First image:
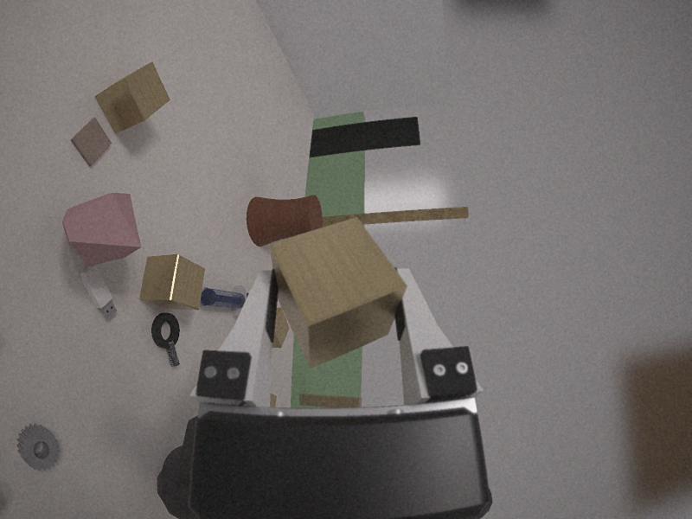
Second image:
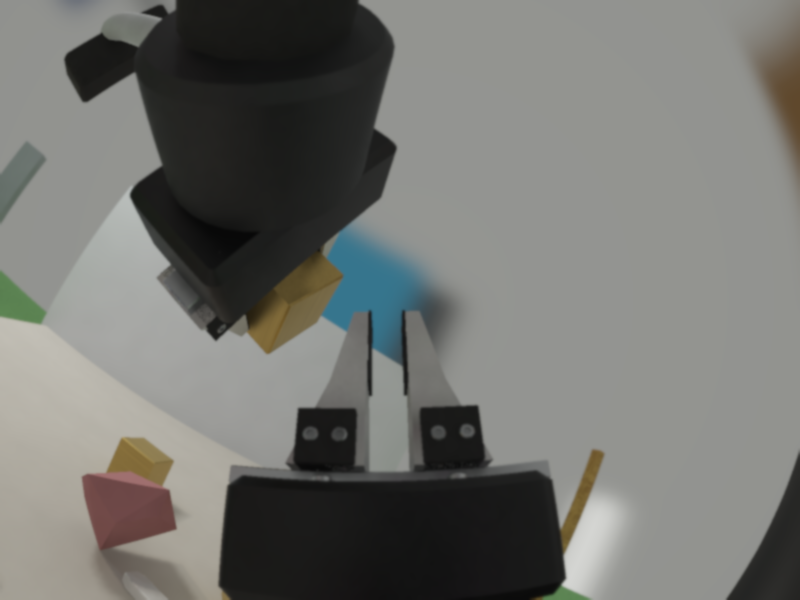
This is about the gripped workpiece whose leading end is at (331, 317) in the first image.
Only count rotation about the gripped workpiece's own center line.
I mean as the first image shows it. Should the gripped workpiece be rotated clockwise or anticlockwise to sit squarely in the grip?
clockwise

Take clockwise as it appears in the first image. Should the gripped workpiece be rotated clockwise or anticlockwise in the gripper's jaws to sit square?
clockwise
